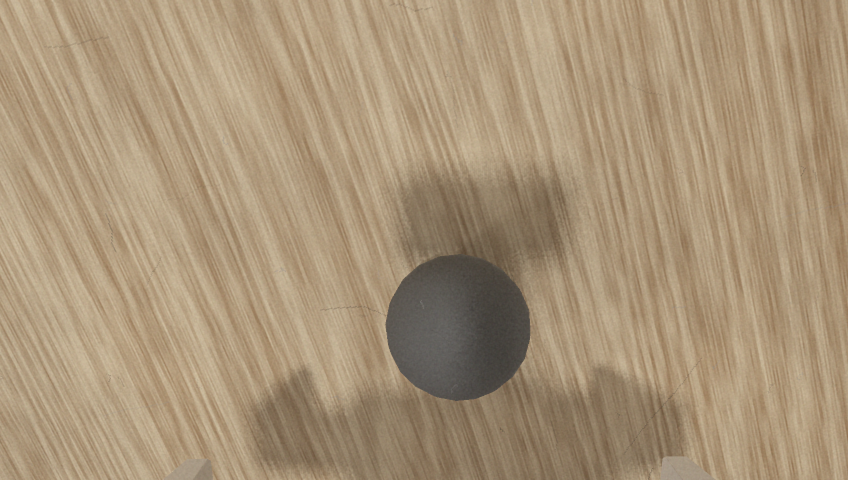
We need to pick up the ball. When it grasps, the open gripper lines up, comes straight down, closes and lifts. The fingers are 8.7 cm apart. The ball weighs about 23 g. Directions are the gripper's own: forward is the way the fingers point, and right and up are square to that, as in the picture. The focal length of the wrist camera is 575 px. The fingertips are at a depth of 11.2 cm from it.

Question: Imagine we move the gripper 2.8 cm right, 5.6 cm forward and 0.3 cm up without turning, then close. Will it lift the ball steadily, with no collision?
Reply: Yes.
